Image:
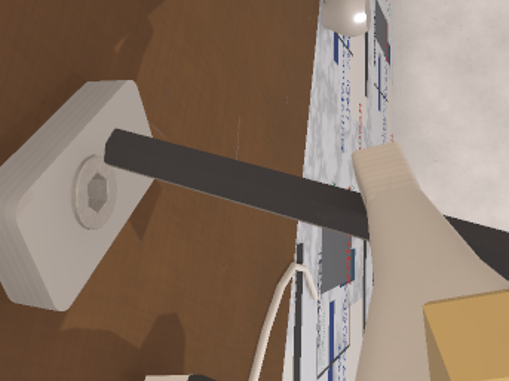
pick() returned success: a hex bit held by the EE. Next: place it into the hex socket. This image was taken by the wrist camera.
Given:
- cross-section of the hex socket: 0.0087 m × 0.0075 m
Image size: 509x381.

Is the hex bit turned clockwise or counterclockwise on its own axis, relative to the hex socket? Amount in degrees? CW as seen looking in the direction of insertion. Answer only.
13° counterclockwise
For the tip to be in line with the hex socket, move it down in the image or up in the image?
Down
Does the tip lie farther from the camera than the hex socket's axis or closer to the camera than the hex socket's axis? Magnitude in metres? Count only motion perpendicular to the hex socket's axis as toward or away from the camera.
0.0102 m closer
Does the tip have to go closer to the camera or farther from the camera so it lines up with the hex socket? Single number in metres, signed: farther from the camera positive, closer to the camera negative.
0.0102
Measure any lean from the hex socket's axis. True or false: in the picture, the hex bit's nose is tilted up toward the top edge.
True
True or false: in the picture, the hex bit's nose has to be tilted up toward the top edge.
False
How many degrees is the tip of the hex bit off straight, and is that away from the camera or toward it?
10°, toward the camera
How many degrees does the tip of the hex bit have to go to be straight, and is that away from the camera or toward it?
10°, away from the camera
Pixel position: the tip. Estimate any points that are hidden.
[111, 146]
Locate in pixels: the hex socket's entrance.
[98, 192]
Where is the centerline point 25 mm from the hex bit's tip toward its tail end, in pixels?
[238, 182]
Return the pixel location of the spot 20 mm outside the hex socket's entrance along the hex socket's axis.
[184, 198]
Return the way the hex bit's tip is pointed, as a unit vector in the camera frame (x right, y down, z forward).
[-0.91, -0.23, 0.35]
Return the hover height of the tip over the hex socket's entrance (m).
0.0091
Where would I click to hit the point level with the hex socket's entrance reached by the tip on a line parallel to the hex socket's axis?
[72, 146]
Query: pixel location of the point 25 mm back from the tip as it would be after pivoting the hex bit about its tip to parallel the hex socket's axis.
[236, 149]
